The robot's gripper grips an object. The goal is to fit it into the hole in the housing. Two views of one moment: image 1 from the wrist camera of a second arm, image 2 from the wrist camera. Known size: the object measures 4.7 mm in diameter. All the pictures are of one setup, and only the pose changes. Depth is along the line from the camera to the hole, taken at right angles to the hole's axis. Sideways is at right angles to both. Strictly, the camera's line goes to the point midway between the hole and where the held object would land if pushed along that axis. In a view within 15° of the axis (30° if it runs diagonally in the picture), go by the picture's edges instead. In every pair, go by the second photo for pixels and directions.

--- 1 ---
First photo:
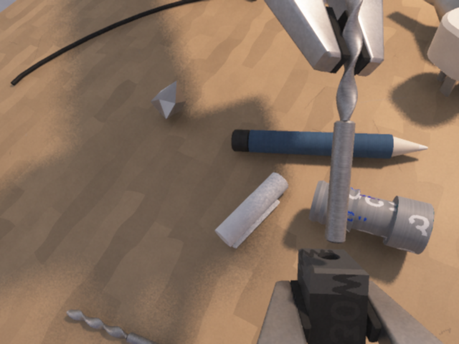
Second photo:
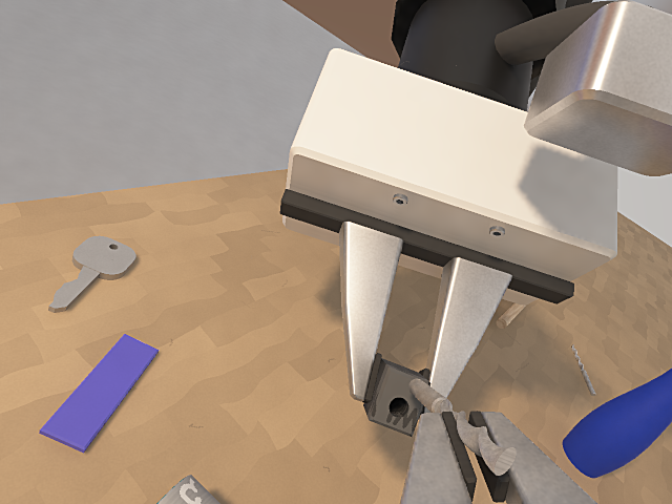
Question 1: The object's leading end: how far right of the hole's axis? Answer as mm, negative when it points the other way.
3.9
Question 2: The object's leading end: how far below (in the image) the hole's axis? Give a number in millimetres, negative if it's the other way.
-7.3
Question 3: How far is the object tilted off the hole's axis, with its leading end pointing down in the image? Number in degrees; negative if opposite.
3
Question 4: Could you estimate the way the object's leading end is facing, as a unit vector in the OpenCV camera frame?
[-0.02, 0.13, 0.99]

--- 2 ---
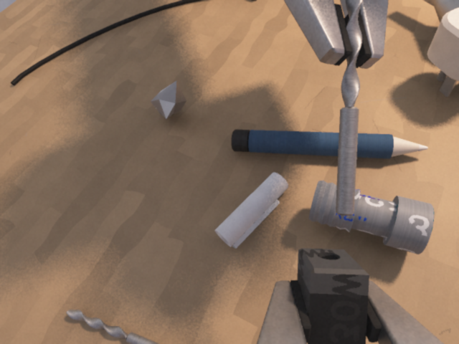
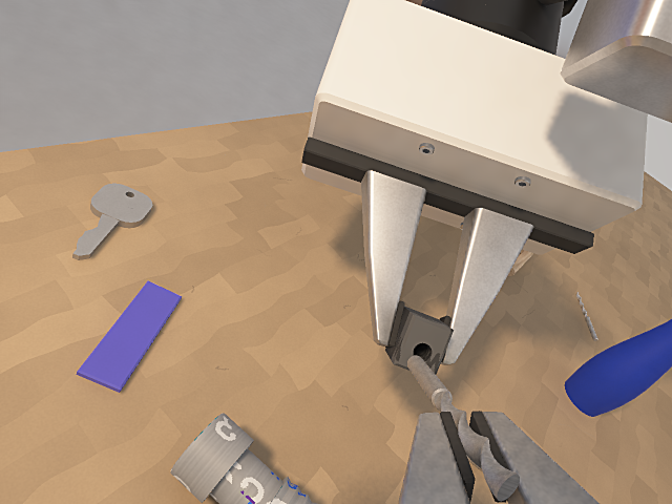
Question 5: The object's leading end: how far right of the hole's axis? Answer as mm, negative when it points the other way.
-4.7
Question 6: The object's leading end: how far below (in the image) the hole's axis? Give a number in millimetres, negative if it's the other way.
0.1
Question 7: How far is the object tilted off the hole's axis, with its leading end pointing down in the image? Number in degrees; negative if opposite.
0
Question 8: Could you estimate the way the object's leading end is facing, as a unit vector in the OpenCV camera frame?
[-0.04, -0.04, 1.00]

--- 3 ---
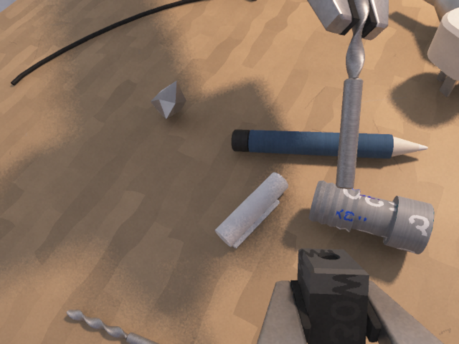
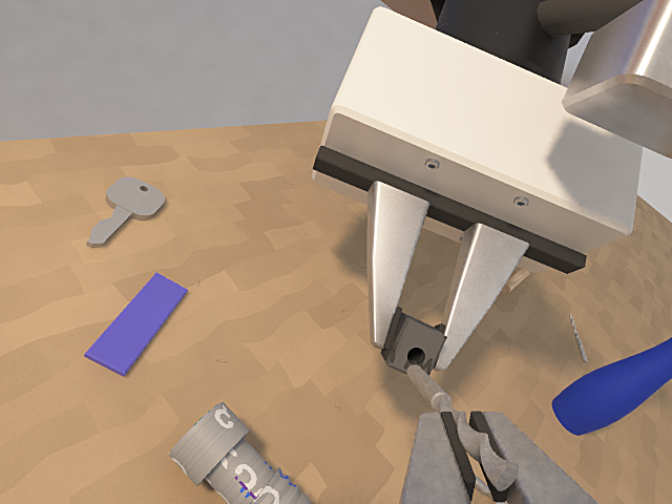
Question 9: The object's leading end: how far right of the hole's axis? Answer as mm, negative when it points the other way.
-4.4
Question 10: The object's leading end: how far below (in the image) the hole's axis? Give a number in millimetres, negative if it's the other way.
-0.1
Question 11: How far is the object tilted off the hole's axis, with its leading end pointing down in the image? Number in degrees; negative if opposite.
3
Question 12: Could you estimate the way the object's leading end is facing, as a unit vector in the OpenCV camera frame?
[-0.04, 0.03, 1.00]

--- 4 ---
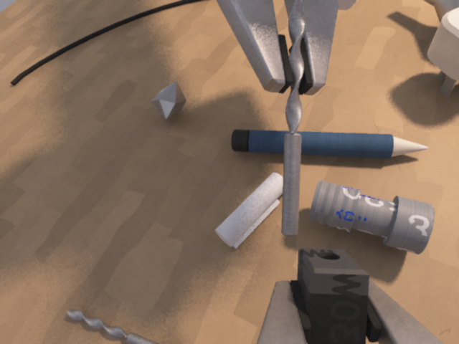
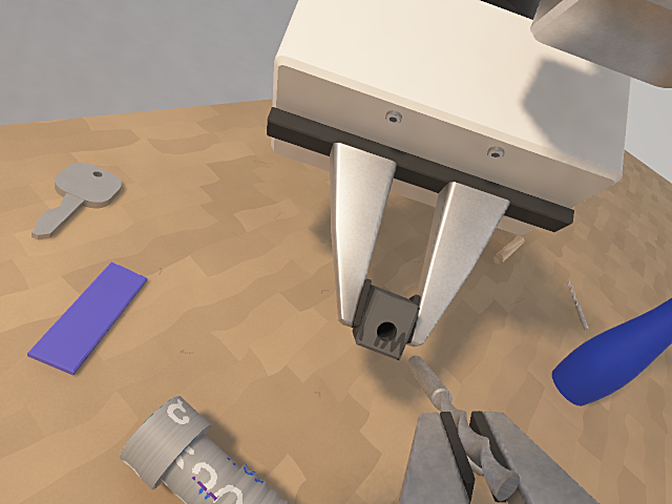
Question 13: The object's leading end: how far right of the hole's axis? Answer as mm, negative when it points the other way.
7.4
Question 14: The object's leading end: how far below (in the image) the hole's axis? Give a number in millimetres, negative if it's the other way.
8.1
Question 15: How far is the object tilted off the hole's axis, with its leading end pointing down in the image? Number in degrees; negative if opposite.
1
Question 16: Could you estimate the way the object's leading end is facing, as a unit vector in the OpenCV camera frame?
[-0.04, -0.04, 1.00]

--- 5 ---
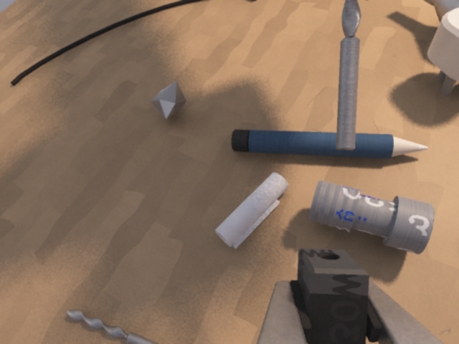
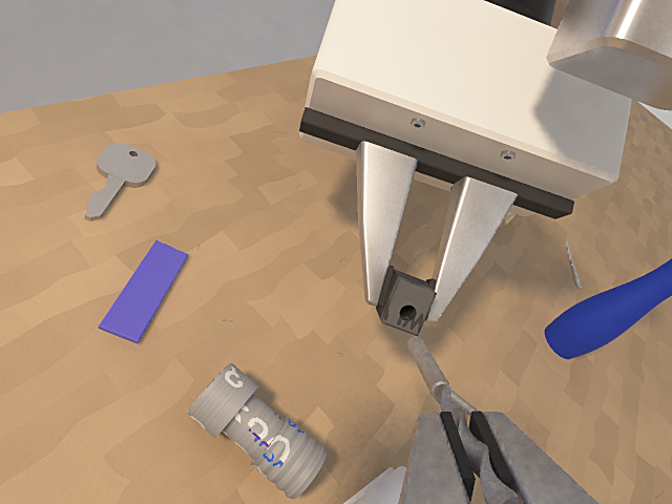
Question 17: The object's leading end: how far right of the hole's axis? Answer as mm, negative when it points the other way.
-2.9
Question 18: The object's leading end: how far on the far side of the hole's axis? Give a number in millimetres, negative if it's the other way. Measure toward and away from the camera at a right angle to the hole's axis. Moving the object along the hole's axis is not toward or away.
-2.1
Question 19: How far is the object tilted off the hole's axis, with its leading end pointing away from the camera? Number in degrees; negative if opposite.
0
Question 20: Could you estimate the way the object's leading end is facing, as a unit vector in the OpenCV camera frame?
[-0.04, -0.18, 0.98]
